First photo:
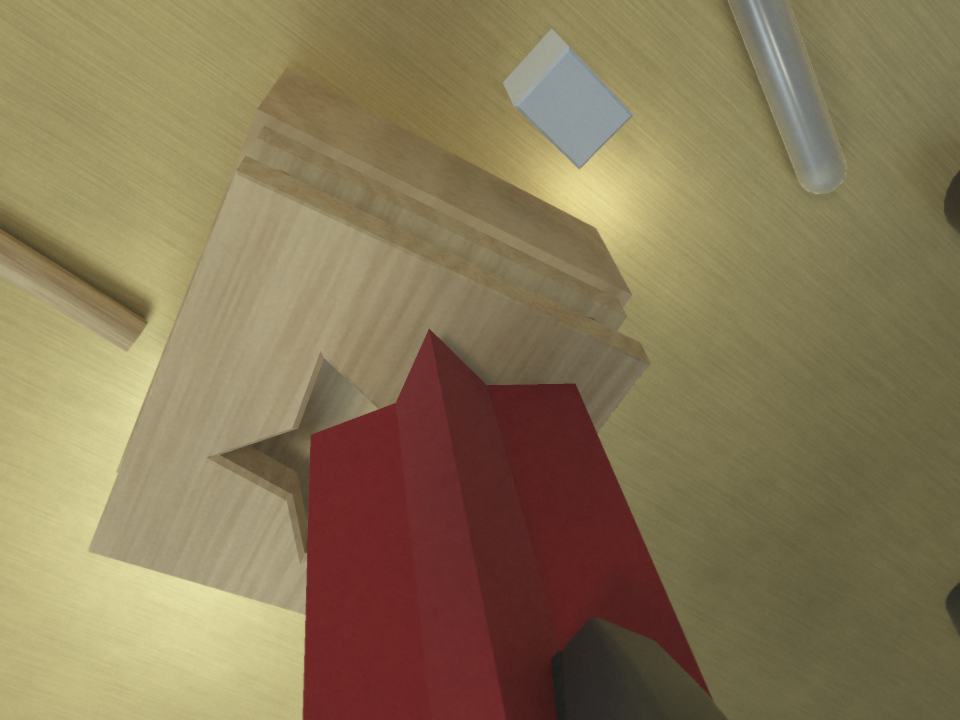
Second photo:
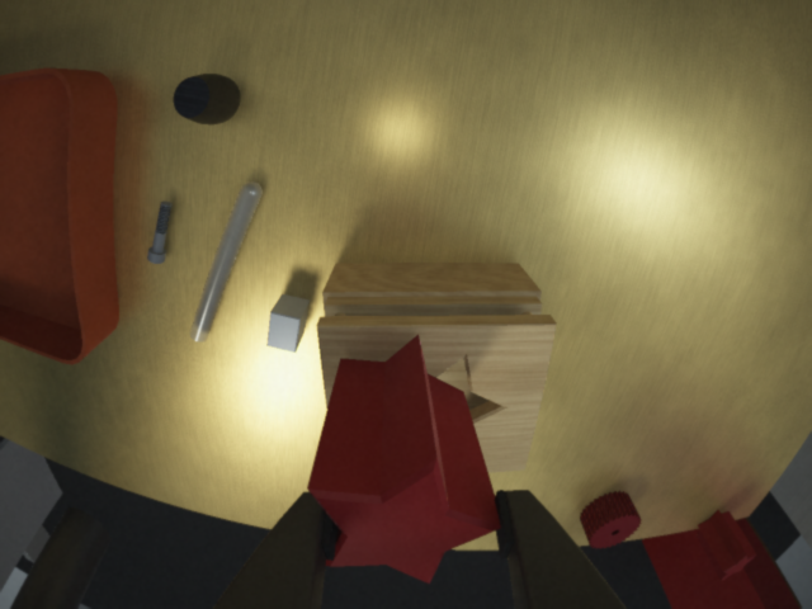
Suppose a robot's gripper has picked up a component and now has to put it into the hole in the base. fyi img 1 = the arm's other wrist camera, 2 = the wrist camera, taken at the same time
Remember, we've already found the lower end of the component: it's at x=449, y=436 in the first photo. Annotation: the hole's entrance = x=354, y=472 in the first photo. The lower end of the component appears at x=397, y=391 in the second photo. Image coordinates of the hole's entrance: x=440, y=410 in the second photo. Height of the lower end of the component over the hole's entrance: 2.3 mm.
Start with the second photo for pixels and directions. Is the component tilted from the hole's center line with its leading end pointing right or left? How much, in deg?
1.3 degrees left
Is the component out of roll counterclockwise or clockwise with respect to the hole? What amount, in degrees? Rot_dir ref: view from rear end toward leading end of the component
0.0 degrees
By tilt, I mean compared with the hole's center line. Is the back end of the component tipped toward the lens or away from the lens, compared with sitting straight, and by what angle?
Toward the lens, 6.0°
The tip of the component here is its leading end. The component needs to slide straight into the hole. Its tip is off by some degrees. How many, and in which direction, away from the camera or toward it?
6.0 degrees, away from the camera.
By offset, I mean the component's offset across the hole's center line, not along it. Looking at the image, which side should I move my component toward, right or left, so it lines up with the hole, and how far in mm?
Right, 14.7 mm
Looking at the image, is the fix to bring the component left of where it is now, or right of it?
The fix is to bring it right.
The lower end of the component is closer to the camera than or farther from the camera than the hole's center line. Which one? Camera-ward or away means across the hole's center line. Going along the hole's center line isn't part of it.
closer
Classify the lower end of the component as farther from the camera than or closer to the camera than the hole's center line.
closer
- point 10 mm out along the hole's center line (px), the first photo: x=350, y=512
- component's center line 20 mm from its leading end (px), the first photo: x=466, y=526
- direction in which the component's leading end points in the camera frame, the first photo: [-0.15, -0.58, 0.80]
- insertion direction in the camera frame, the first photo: [-0.07, -0.53, 0.85]
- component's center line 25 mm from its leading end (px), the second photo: x=398, y=434
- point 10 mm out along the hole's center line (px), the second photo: x=443, y=428
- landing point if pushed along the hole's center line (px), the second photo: x=397, y=387
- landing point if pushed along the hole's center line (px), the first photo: x=448, y=428
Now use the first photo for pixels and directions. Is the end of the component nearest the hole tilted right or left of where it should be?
left
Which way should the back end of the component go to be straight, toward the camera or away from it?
Toward the camera, by 3.4°.
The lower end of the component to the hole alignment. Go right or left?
left
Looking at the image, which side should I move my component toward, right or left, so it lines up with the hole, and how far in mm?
Left, 15.9 mm
